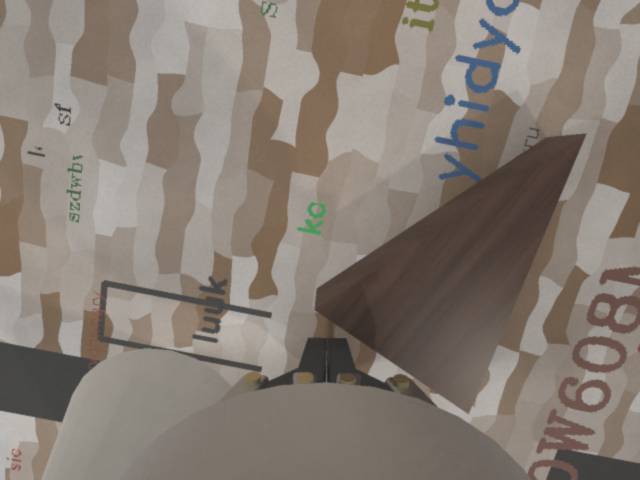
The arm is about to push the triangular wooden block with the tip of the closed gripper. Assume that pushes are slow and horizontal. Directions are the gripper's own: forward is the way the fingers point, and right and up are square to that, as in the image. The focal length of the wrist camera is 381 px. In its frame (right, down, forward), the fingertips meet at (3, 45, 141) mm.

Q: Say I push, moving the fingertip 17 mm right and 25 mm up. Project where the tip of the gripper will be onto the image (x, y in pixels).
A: (374, 297)

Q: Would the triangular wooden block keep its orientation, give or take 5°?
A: No.
